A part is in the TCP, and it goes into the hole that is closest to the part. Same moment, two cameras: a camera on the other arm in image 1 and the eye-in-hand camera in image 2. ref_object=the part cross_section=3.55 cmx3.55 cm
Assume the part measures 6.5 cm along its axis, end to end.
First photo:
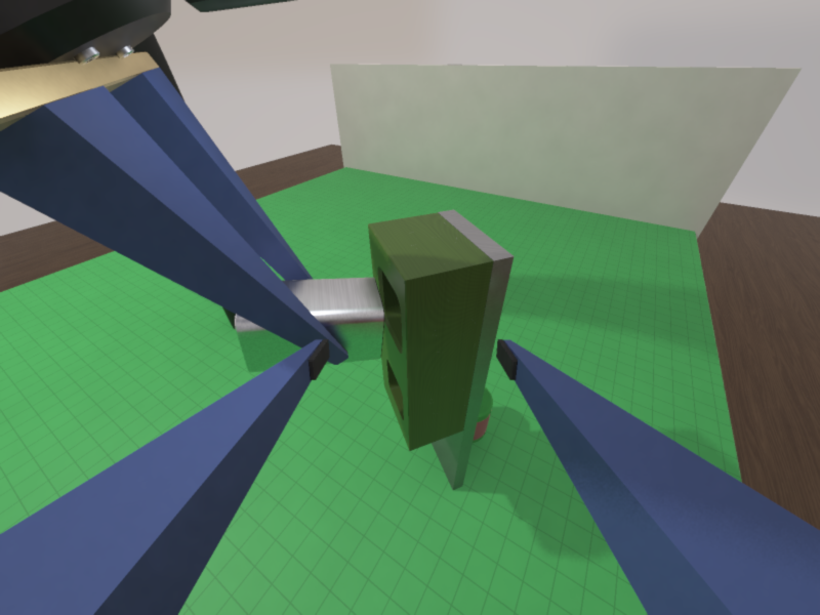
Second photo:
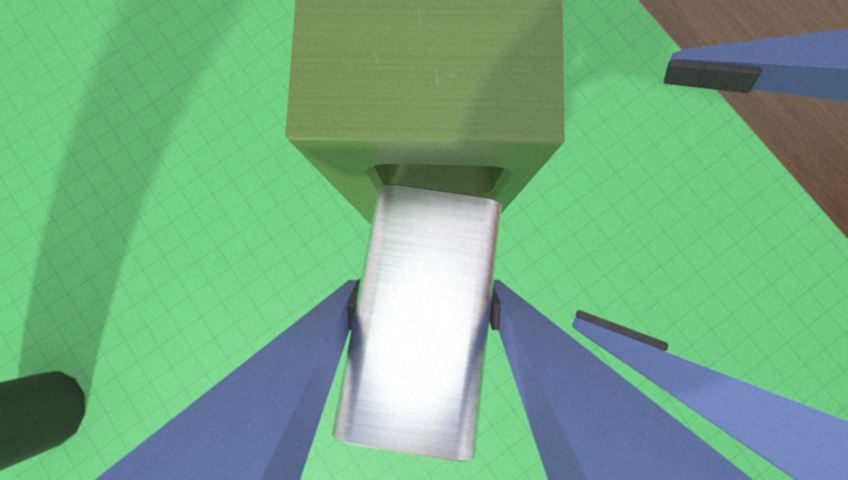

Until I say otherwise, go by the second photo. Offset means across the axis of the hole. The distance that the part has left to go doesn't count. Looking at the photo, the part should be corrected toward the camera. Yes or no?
Yes

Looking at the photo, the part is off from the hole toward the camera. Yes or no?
No

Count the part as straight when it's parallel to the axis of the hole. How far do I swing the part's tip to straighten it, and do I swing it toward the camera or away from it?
7.4°, toward the camera

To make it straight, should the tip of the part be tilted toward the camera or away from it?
The tip should be tilted 7.4° toward the camera.

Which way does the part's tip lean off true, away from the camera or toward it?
Away

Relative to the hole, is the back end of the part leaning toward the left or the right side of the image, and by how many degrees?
Toward the left side, 6.6 degrees

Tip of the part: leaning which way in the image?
Right

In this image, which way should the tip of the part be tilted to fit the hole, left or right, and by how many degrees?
Left, 6.6 degrees
